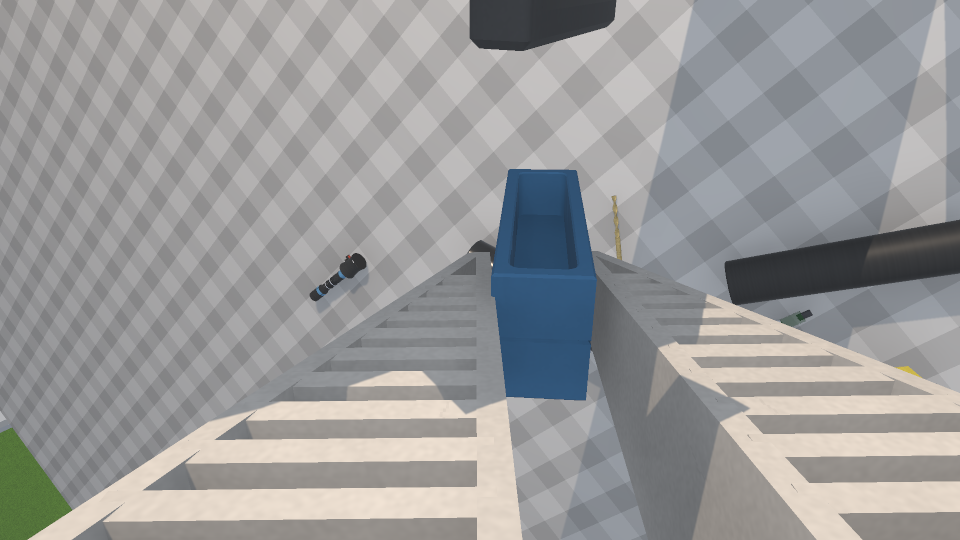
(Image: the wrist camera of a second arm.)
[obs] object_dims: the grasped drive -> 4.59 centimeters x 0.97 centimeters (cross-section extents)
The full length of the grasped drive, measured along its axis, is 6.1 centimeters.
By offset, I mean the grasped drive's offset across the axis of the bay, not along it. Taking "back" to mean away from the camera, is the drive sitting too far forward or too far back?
too far back
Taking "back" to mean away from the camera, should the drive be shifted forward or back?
forward
